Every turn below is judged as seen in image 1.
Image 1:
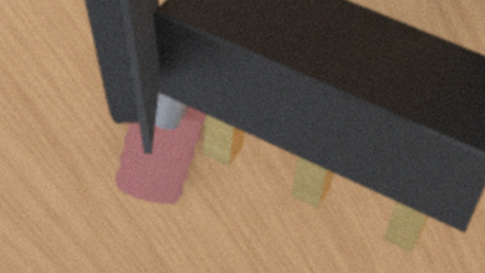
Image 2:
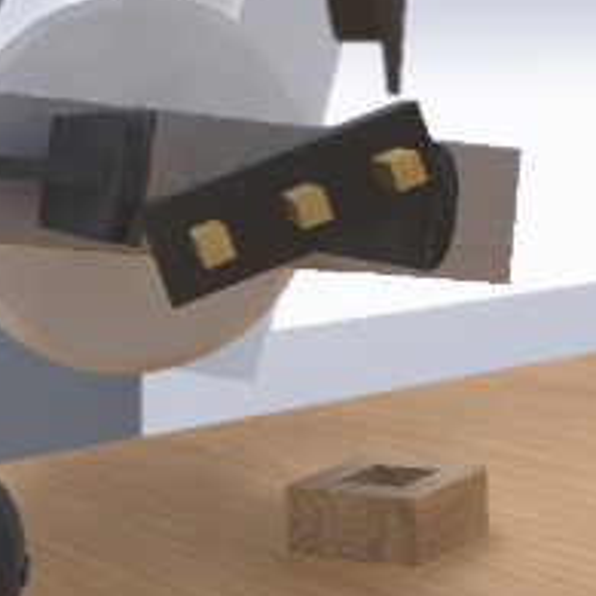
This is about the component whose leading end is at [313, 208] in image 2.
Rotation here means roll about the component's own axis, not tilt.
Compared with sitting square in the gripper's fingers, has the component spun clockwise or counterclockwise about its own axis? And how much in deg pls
27 degrees clockwise
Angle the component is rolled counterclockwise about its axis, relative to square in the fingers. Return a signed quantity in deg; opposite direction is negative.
-27
